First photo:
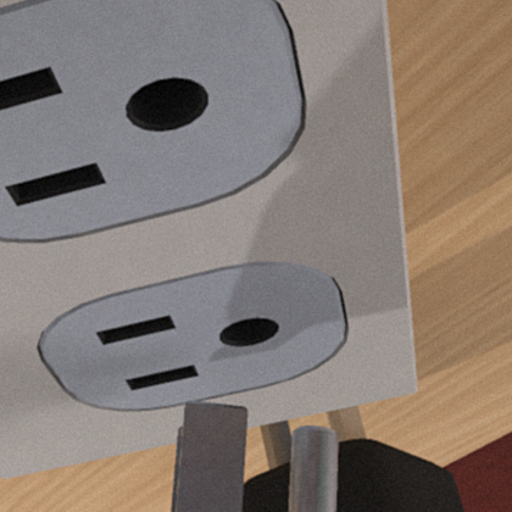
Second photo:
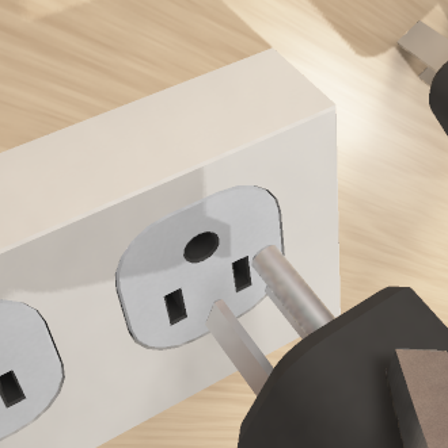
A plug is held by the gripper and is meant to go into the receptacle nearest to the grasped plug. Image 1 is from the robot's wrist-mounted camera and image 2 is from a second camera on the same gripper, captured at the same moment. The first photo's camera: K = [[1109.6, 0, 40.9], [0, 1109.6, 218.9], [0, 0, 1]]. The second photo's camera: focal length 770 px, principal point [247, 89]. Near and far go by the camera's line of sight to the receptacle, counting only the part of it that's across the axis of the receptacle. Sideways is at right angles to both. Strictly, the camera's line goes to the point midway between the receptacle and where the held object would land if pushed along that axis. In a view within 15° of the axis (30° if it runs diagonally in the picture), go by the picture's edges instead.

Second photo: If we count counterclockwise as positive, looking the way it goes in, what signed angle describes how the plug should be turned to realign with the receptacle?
15°
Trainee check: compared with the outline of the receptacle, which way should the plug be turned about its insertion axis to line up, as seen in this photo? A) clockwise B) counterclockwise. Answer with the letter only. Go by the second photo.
B
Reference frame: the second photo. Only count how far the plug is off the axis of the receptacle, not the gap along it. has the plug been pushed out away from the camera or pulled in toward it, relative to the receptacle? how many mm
pulled in toward the camera, 3 mm
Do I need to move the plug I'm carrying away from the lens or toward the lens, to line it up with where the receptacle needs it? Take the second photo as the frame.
I need to move it away from the lens.
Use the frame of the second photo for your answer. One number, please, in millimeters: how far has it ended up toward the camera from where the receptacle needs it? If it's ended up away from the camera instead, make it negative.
+3 mm
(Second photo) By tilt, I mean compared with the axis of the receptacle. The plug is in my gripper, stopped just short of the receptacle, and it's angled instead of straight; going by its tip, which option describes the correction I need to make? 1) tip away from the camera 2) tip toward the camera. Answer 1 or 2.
1
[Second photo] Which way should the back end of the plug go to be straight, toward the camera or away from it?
Toward the camera, by 17°.
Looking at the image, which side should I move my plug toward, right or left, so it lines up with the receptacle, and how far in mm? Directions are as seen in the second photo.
Left, 6 mm
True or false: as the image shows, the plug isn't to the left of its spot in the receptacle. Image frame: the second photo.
True
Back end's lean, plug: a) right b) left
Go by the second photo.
a
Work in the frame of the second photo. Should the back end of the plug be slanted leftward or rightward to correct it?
It should be slanted leftward.
